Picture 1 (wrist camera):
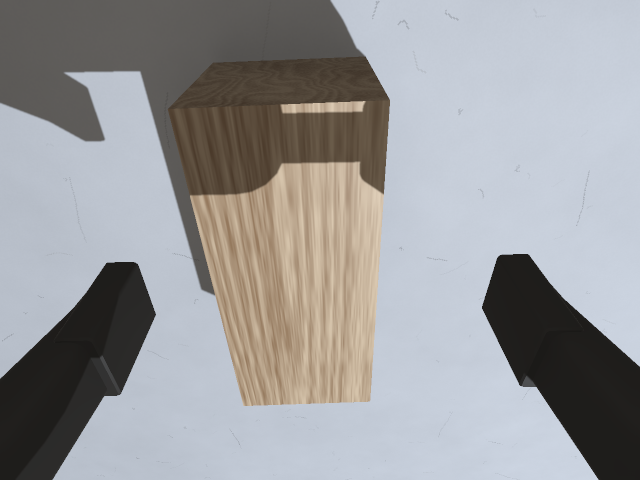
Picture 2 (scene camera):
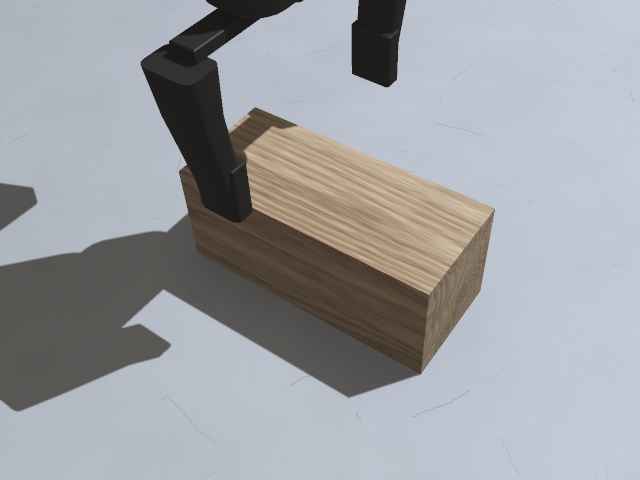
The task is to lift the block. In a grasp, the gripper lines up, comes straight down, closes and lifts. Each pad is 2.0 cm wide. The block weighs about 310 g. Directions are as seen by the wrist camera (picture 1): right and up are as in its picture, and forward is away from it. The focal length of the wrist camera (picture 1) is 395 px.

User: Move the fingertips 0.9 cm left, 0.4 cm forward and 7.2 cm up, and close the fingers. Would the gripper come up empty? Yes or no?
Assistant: No
